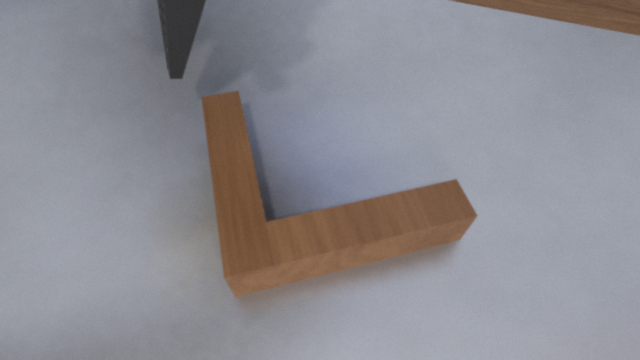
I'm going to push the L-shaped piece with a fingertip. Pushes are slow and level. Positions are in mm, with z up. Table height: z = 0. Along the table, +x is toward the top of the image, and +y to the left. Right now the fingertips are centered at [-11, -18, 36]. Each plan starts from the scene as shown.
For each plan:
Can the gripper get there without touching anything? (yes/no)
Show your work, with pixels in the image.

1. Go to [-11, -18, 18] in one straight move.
Path of the gripper's tip: [174, 72] to [184, 98]
Height above the table: 36 mm to 18 mm
Nothing is in the way.
Answer: yes

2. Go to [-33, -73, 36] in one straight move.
Path of the gripper's tip: [174, 72] to [276, 103]
Height above the table: 36 mm to 36 mm
Nothing is in the way.
Answer: yes

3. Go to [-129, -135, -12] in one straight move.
Path of the gripper's tip: [174, 72] to [409, 334]
Height above the table: 36 mm to -12 mm
After 40 mm, a finger hits the L-shaped piece at [231, 132].
Answer: no

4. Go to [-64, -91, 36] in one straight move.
Path of the gripper's tip: [174, 72] to [314, 154]
Height above the table: 36 mm to 36 mm
Nothing is in the way.
Answer: yes
